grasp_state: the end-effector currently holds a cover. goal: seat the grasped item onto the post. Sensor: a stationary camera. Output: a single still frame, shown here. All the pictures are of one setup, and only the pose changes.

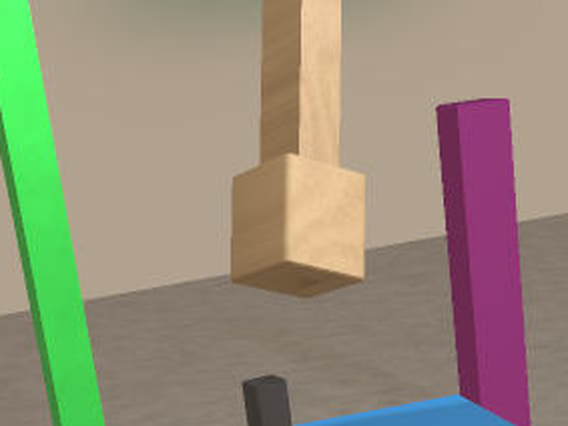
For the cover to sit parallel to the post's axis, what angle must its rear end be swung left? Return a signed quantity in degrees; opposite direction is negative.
+8
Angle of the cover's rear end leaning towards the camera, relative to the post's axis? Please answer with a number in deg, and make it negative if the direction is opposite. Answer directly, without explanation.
-24
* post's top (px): (263, 380)
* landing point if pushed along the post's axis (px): (309, 378)

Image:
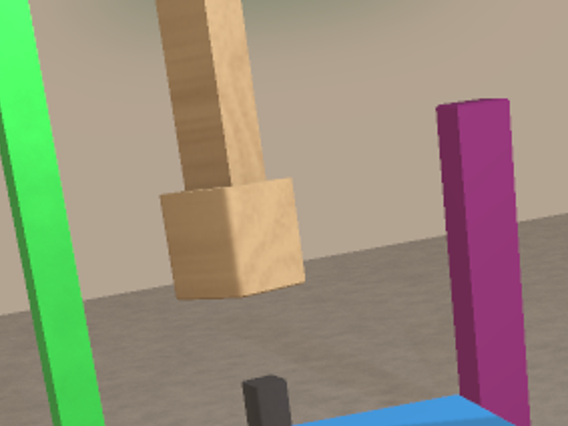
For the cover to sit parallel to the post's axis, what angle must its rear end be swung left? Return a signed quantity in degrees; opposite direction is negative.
-1
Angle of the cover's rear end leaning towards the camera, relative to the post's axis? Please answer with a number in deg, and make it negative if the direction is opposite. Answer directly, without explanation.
-4
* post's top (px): (263, 380)
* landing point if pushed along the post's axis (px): (252, 374)
